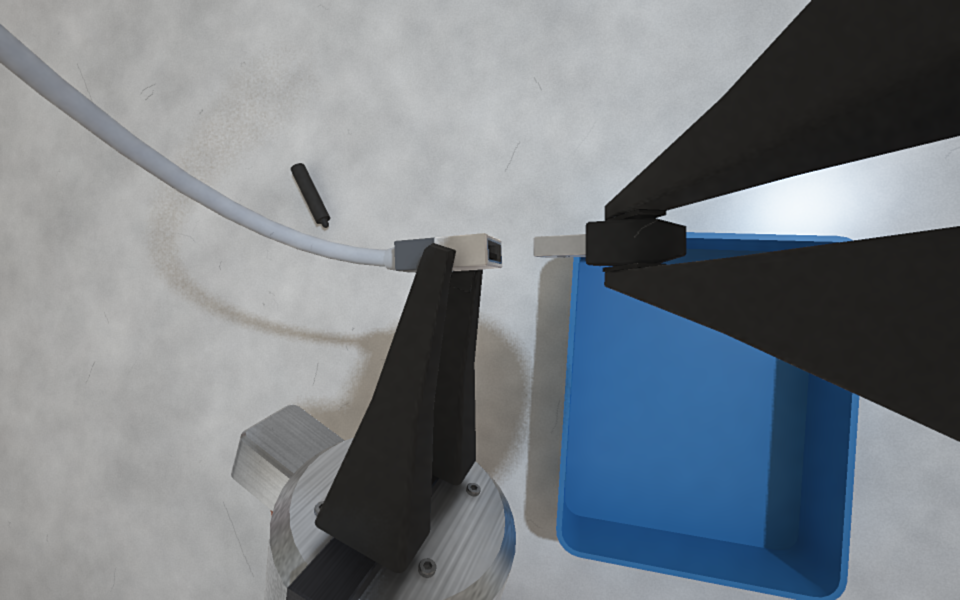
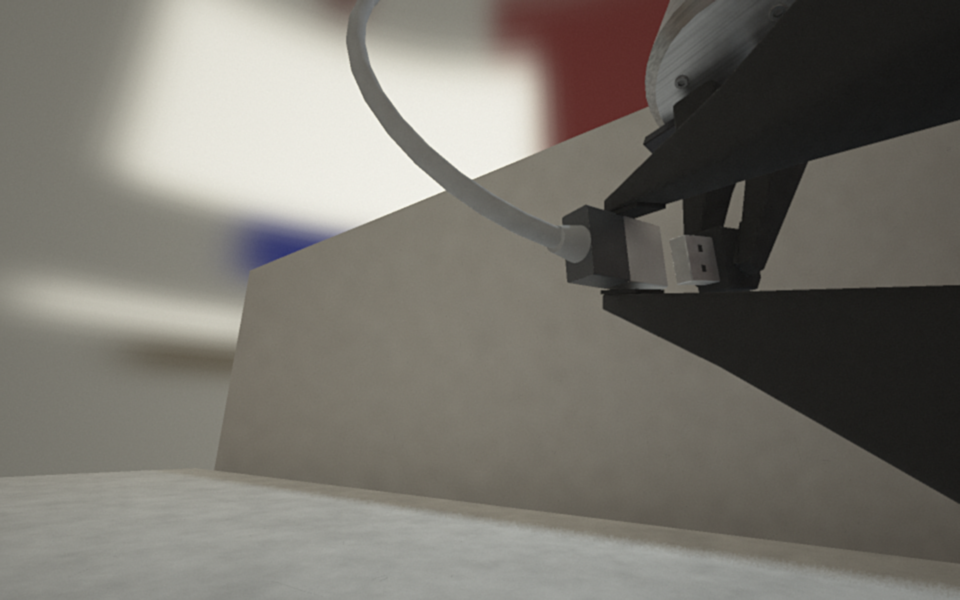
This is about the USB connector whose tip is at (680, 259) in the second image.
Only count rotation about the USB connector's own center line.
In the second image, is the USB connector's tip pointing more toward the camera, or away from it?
Toward
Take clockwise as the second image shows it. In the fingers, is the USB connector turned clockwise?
Yes
